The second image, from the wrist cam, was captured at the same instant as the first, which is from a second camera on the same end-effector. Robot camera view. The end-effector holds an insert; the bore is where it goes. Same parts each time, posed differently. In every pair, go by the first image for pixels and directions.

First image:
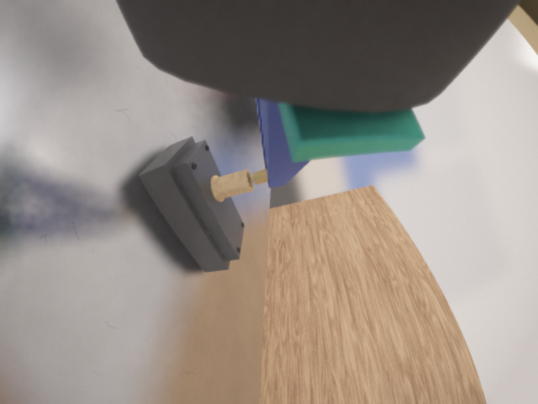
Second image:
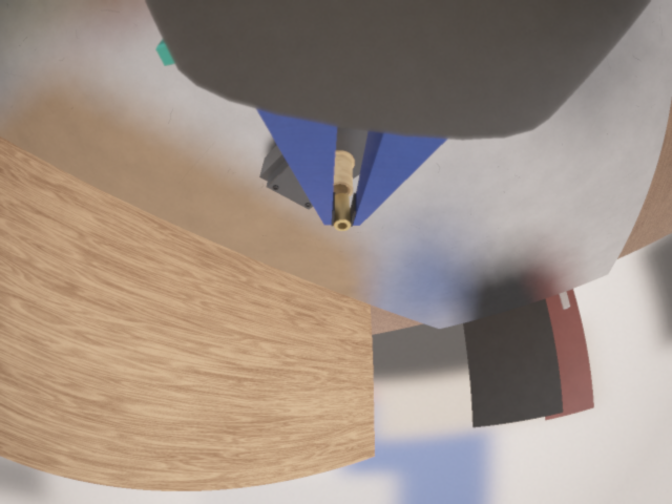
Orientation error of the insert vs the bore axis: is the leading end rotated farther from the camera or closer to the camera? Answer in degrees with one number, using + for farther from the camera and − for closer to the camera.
8
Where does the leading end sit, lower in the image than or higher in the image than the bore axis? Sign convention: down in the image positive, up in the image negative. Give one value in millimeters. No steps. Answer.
0.0
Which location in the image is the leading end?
(255, 178)
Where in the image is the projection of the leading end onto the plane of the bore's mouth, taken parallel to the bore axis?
(251, 179)

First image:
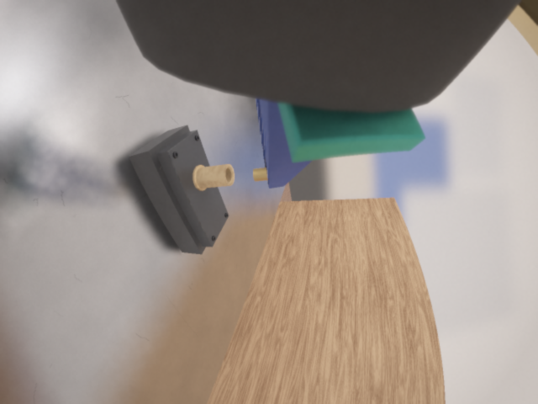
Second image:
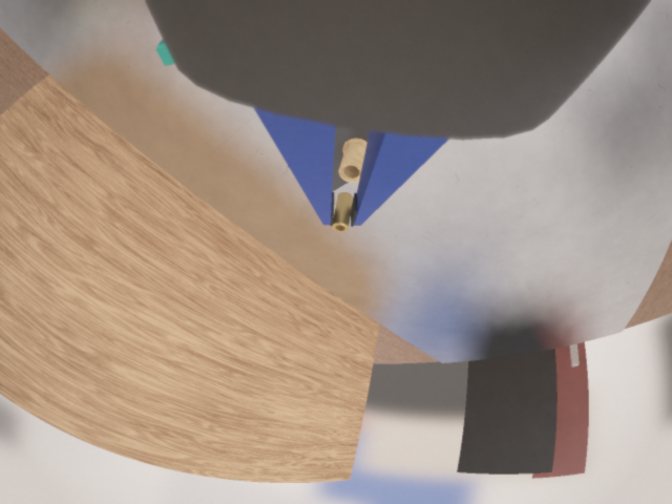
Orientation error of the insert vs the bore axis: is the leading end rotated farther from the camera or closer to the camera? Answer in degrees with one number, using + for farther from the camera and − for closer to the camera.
-7
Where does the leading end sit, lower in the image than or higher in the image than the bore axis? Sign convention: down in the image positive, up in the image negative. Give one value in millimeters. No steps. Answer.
1.8
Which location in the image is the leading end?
(254, 175)
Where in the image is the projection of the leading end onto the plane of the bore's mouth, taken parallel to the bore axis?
(232, 177)

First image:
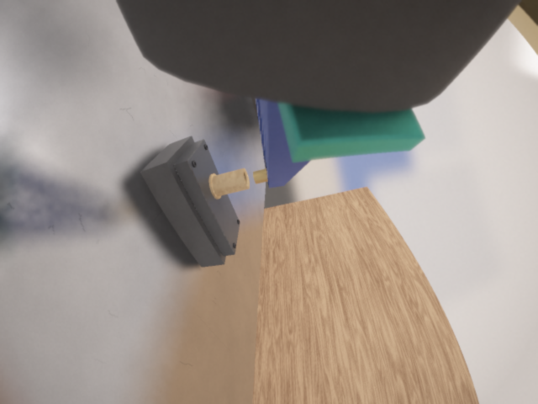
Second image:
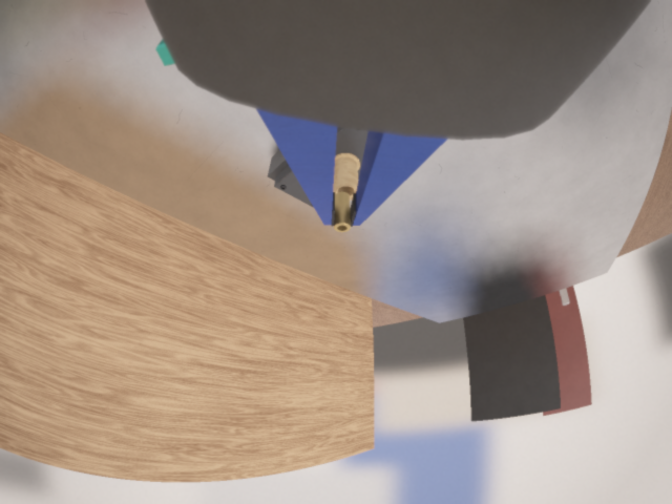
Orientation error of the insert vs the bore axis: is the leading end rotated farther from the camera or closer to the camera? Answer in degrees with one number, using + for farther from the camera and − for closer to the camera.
0
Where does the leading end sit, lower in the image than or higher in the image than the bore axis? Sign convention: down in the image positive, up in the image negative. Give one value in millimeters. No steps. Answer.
0.9
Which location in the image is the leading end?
(254, 177)
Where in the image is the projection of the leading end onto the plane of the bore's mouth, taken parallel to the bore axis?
(245, 180)
